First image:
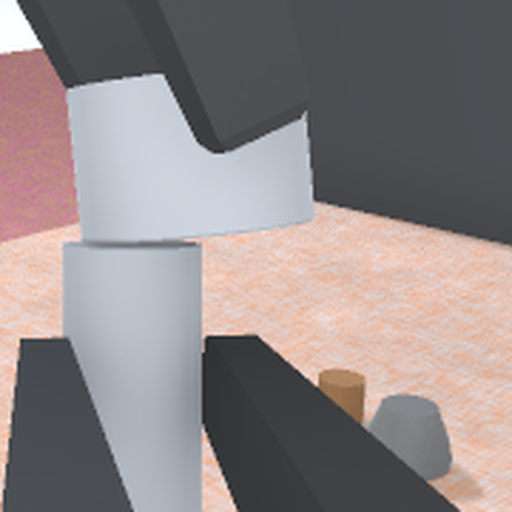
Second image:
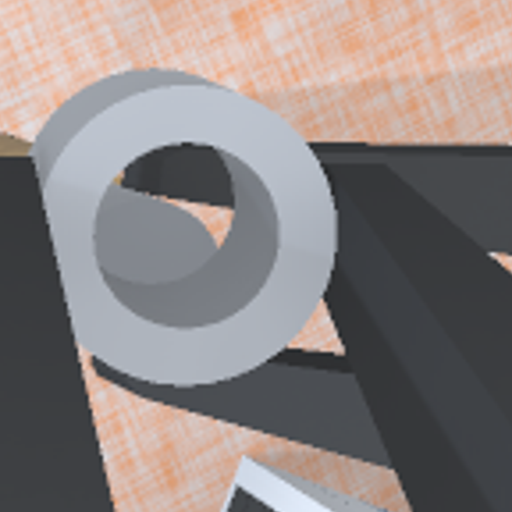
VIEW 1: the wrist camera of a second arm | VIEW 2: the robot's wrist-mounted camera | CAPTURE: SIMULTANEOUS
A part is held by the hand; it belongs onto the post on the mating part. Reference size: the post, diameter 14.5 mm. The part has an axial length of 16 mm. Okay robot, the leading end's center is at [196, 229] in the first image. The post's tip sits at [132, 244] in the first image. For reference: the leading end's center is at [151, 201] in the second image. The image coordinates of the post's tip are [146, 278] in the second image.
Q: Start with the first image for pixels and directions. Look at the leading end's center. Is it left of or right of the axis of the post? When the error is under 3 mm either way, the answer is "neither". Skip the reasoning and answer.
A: right

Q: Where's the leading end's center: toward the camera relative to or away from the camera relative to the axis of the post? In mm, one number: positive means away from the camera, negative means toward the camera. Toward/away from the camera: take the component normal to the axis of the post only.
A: +2.5

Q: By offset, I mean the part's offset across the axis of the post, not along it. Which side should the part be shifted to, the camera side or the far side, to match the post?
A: The camera side, 2.5 mm.

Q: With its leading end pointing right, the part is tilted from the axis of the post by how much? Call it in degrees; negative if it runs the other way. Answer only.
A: +6

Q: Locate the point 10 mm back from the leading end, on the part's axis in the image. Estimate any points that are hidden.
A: [187, 135]

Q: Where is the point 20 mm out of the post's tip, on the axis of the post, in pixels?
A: [132, 52]

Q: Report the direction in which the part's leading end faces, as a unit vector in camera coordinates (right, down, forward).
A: [0.11, 0.99, 0.05]

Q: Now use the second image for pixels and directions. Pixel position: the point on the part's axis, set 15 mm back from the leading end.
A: [183, 233]

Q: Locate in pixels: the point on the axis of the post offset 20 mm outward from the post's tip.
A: [196, 310]

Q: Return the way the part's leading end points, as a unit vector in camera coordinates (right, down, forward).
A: [-0.04, -0.06, 1.00]

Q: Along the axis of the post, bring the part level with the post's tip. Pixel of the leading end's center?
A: [148, 200]

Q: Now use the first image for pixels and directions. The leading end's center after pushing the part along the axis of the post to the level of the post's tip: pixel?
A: [196, 242]
